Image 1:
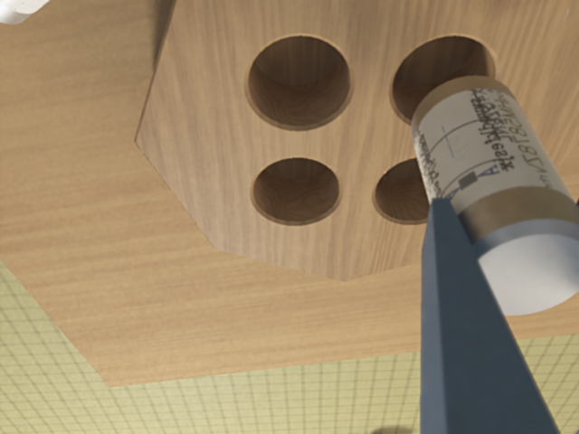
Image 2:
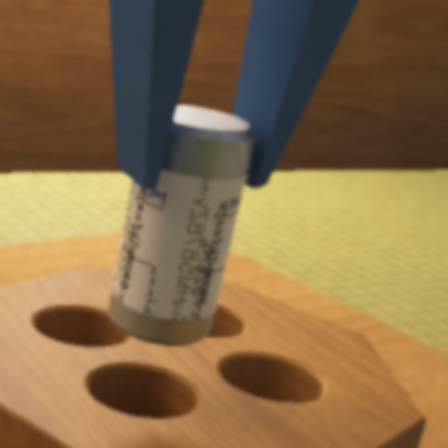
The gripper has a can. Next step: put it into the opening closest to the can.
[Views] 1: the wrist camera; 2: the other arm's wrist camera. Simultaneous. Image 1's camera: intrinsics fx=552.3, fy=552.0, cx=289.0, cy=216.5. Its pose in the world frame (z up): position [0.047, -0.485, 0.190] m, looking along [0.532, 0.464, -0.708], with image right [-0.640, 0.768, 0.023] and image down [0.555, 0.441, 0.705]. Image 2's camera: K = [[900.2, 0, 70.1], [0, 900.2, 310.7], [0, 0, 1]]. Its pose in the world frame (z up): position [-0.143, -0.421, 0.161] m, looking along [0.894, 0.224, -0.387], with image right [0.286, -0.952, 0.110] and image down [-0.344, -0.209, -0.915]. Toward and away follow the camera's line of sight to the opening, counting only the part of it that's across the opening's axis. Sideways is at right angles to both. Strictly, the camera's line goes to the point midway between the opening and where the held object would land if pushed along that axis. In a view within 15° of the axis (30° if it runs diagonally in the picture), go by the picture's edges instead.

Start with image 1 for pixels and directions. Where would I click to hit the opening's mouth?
(444, 85)

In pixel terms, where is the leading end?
(461, 118)

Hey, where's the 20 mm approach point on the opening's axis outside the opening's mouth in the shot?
(460, 123)

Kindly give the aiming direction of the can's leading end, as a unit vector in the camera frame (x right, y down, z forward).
[0.00, -0.68, 0.73]

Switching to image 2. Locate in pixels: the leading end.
(157, 325)

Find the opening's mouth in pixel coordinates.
(142, 388)

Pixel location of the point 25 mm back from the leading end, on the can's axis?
(175, 240)

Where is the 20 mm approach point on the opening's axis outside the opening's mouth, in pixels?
(153, 325)

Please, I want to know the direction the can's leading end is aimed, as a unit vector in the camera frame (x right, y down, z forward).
[-0.15, 0.90, 0.41]

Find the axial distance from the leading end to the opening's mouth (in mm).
20.8 mm

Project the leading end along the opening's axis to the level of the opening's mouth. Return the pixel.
(147, 392)

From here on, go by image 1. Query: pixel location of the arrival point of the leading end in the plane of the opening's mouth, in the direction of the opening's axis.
(445, 79)

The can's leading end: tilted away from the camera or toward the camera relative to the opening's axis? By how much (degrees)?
away, 2 deg

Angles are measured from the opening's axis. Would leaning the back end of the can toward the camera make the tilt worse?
Yes

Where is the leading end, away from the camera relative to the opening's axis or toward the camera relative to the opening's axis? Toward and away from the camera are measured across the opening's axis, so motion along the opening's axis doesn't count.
toward

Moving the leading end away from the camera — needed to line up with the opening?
yes

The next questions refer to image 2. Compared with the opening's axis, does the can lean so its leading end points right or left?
left

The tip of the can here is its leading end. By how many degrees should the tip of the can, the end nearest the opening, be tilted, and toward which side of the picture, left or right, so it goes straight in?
2° to the right
